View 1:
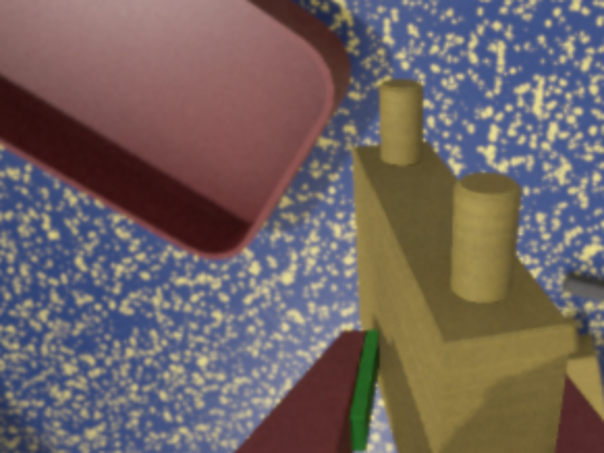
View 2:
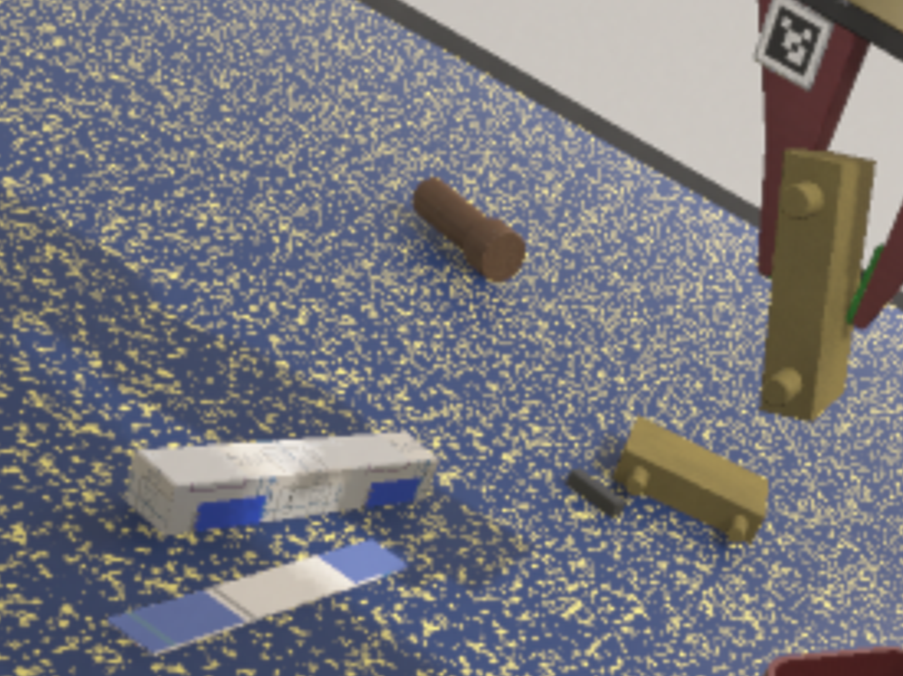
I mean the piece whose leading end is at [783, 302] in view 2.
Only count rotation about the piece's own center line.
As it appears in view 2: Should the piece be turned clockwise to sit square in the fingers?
Yes
